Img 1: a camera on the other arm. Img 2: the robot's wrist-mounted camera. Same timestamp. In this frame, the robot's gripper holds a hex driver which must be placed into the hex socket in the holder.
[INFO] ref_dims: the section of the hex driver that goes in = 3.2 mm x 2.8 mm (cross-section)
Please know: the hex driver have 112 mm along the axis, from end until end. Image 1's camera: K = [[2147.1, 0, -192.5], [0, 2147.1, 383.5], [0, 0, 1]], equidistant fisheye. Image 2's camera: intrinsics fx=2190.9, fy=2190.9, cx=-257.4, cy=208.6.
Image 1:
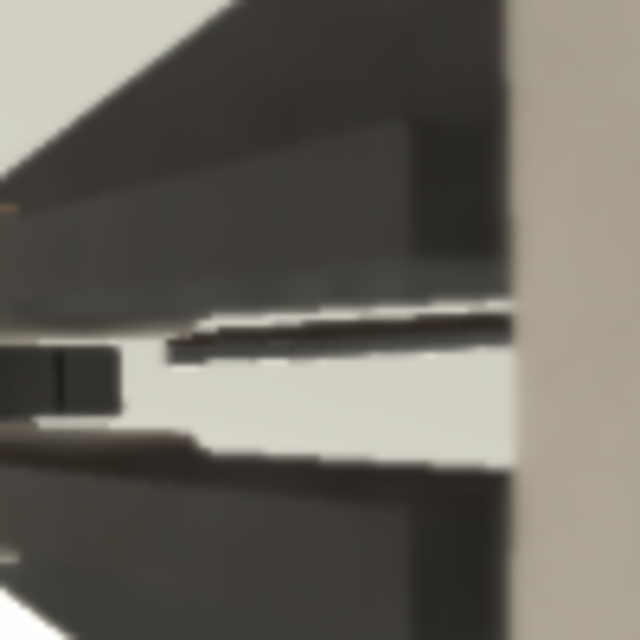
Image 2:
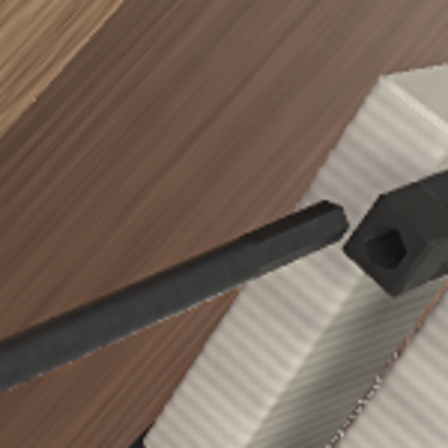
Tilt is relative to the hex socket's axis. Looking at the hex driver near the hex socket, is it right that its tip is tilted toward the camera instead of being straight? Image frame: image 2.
Yes
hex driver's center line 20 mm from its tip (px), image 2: (145, 302)
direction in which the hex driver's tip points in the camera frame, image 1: [-1.00, 0.06, -0.02]
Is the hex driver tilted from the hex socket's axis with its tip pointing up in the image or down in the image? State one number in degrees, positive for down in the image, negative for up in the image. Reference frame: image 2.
-2
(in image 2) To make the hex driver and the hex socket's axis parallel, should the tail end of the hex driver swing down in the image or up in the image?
up
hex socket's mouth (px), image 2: (385, 247)
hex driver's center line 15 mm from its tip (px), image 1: (344, 339)
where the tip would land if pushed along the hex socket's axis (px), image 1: (104, 349)
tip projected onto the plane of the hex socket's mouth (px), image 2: (371, 205)
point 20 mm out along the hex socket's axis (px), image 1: (343, 381)
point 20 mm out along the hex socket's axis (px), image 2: (232, 309)
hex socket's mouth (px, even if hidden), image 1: (112, 383)
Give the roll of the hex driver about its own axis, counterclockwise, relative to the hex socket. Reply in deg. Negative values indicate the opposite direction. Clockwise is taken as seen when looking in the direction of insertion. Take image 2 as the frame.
-5
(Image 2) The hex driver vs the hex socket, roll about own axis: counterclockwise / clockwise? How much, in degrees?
5° clockwise
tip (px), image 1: (165, 349)
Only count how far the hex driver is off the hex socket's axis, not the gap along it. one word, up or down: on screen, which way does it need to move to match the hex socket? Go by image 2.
down
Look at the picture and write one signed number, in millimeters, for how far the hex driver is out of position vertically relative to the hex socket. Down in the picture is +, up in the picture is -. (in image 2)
-3.3 mm
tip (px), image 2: (333, 219)
